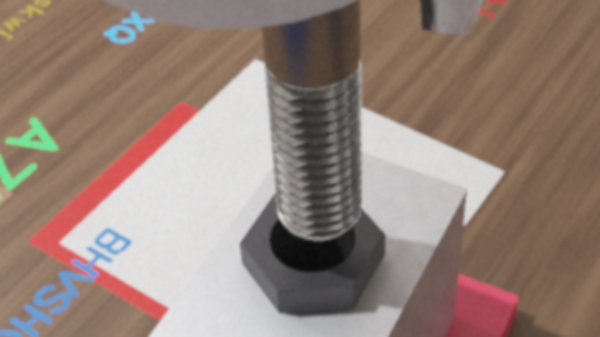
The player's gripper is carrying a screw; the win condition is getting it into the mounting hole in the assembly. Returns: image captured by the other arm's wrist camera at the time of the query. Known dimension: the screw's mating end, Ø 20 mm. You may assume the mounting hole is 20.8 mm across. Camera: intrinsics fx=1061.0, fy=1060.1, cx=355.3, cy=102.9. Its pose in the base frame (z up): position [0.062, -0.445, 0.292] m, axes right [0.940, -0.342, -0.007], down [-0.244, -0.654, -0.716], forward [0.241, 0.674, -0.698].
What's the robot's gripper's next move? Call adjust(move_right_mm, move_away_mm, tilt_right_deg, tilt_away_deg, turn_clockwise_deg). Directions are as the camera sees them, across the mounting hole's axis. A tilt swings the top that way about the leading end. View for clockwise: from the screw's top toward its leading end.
adjust(-2.0, 0.5, 0, 0, 0)
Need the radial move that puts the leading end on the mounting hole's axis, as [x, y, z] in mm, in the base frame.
[-1.8, 1.0, 0.0]
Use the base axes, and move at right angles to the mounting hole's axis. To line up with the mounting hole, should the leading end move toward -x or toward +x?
-x
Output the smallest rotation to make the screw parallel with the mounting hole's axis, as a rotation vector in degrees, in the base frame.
[0, 0, 0]
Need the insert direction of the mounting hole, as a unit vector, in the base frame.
[0.00, 0.00, -1.00]
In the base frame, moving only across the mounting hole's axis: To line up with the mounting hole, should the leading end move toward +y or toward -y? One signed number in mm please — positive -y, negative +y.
-1.0
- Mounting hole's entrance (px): [312, 237]
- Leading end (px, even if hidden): [319, 208]
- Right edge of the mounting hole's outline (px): [355, 235]
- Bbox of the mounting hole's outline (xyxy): [269, 204, 355, 272]
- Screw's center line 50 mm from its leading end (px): [311, 46]
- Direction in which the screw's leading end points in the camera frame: [0.01, 0.72, 0.70]
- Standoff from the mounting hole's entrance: 11.2 mm
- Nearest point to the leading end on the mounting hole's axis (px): [310, 207]
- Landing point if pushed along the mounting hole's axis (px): [321, 238]
